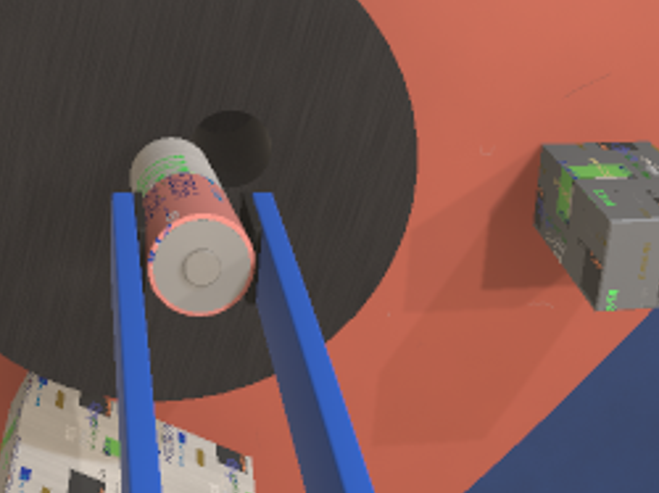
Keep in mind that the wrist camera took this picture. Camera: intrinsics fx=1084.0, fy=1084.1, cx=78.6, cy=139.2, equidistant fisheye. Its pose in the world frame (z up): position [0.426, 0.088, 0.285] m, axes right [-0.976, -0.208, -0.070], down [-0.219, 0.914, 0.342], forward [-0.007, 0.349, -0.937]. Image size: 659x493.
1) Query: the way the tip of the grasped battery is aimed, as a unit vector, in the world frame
[0.04, 0.16, -0.99]

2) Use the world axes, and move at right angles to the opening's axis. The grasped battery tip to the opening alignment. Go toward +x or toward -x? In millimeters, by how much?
-x, 13 mm

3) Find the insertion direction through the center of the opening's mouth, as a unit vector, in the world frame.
[0.00, 0.00, -1.00]

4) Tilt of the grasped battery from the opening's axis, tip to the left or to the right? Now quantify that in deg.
Left, 5°

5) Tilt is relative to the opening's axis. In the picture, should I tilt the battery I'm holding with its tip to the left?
No

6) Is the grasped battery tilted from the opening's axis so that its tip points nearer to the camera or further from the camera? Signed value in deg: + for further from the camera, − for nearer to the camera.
8

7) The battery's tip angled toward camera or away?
away

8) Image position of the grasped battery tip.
(170, 176)

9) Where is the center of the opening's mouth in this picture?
(230, 149)

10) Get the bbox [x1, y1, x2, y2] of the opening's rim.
[189, 110, 271, 187]

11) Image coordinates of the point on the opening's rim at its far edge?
(233, 187)

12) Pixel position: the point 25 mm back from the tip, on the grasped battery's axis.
(180, 205)

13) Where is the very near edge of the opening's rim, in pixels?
(226, 110)

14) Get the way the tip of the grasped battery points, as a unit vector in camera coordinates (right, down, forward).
[0.00, -0.20, 0.98]

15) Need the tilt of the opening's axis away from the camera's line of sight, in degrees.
21°

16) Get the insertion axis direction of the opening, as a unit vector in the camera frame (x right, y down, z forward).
[0.07, -0.34, 0.94]

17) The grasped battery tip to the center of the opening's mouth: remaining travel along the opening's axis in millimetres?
12 mm

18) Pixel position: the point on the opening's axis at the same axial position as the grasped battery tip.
(233, 168)

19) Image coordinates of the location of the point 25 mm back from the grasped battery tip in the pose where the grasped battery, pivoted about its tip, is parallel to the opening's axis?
(171, 222)

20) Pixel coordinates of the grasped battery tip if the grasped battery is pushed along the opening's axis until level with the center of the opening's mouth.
(169, 157)

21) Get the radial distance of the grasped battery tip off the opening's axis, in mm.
14 mm
